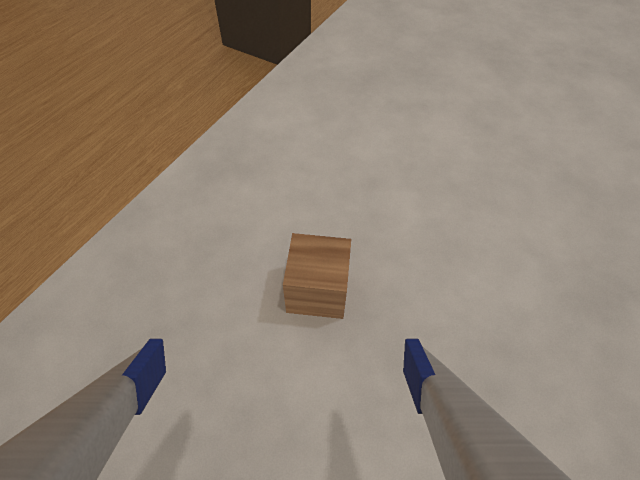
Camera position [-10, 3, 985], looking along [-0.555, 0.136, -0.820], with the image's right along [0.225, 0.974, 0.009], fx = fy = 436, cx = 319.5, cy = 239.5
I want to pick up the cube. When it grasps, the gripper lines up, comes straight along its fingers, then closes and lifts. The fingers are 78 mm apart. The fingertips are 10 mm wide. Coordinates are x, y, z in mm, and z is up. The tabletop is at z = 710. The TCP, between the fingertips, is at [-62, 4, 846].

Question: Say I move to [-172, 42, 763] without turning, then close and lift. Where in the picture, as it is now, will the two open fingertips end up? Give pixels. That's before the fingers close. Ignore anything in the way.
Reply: [258, 224] and [381, 224]

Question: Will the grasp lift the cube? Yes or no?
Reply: No
